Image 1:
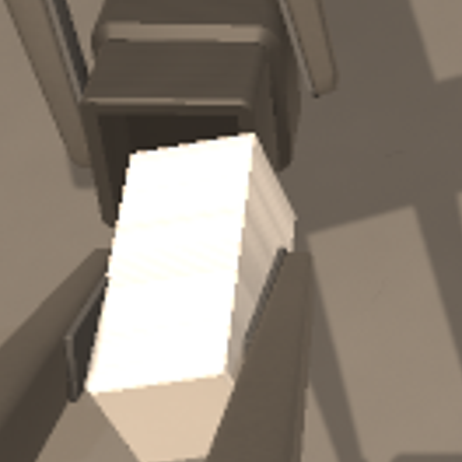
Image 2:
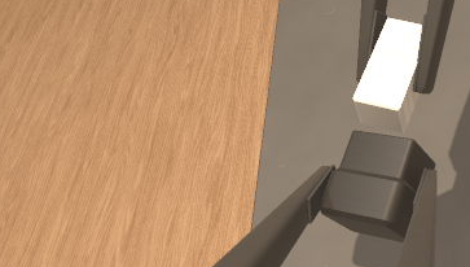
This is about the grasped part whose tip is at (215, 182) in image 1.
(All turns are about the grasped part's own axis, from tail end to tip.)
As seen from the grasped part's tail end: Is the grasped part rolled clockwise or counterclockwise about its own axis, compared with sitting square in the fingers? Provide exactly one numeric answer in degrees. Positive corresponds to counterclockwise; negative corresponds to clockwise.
13
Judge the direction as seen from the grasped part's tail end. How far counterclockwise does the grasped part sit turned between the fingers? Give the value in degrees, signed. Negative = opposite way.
13
